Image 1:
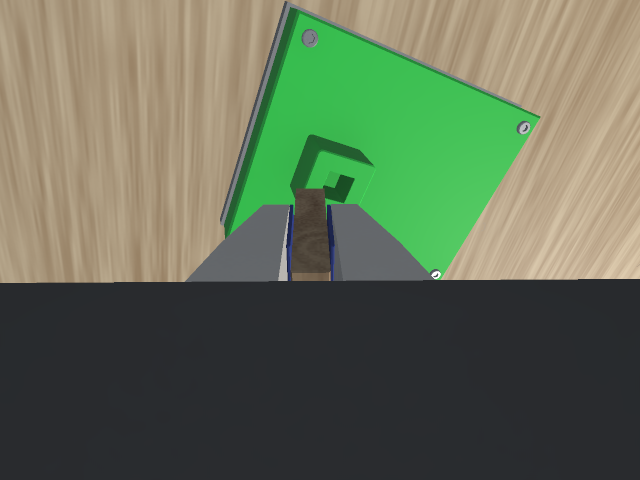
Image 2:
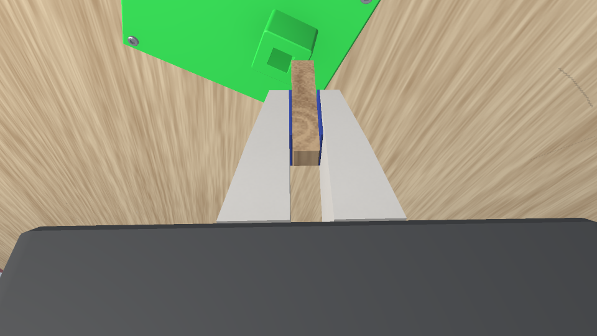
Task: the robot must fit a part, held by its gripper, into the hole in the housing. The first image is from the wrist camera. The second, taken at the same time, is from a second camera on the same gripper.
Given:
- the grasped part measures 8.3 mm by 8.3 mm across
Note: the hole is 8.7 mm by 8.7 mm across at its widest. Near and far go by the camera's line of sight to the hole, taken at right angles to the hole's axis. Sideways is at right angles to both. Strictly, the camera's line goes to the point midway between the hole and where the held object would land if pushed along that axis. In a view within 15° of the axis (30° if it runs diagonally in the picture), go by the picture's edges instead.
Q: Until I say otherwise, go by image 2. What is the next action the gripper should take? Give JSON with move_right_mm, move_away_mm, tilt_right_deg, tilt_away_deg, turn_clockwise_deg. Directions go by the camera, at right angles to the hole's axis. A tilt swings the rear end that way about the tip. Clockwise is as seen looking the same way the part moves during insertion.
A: {"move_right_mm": -8.8, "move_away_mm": 3.6, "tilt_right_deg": -12, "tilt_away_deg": 2, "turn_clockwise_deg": 21}
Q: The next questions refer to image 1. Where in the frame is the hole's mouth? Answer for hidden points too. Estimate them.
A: (336, 187)
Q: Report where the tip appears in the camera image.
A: (310, 200)
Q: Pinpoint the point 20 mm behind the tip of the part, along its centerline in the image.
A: (310, 234)
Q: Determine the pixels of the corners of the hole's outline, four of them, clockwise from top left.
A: (329, 171), (354, 178), (343, 203), (319, 196)
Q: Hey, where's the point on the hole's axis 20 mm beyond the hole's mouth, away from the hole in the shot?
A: (356, 218)
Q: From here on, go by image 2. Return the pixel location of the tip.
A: (302, 68)
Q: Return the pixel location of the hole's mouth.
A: (280, 60)
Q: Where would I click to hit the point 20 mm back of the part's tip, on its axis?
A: (303, 106)
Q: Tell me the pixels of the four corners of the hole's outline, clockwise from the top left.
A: (273, 47), (294, 57), (287, 73), (266, 64)
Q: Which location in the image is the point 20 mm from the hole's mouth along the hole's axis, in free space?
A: (268, 95)
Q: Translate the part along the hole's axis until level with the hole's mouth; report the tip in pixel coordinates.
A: (304, 61)
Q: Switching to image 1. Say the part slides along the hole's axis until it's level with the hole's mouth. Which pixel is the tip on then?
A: (307, 194)
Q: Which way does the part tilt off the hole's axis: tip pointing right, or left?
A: right
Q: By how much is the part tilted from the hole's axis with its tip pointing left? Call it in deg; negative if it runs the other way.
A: -10
